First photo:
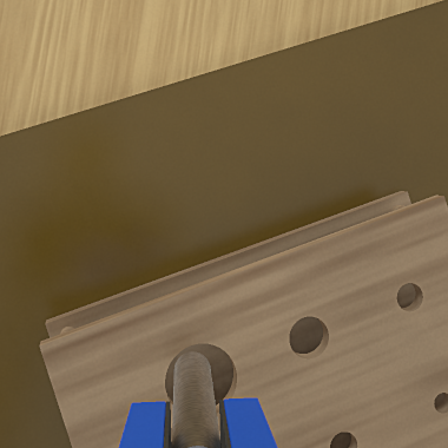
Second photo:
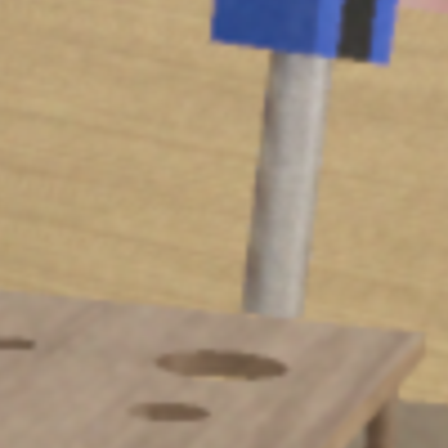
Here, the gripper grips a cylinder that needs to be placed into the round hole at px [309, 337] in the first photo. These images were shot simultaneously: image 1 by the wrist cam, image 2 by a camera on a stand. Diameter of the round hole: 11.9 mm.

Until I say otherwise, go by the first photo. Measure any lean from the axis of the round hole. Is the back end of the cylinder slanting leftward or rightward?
It slants leftward.
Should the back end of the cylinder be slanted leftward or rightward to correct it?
It should be slanted rightward.
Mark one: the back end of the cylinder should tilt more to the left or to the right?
right
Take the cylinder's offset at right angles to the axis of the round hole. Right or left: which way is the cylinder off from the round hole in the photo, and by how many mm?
Left, 35.3 mm
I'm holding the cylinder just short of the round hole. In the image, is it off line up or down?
down
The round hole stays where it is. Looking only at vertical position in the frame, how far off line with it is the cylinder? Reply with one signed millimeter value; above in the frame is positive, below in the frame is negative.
-4.2 mm
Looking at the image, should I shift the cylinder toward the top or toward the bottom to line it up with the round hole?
Shift it toward the top of the image.
